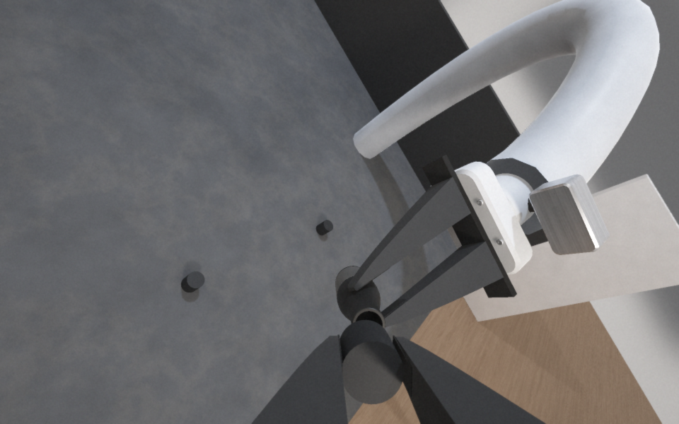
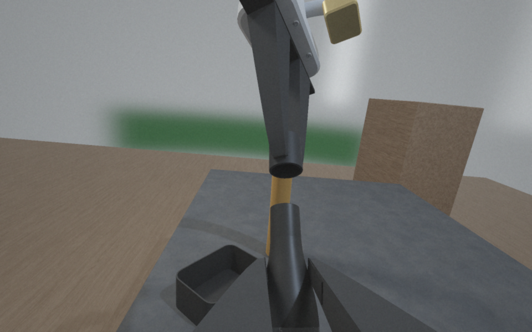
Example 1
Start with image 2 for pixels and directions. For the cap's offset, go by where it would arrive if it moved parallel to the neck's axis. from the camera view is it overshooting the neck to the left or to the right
to the right
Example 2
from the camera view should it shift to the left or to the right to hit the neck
to the left
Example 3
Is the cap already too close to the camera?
No
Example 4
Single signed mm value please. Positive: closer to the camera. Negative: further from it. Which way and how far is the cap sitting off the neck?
-5.0
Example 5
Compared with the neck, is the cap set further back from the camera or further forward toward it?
Further back
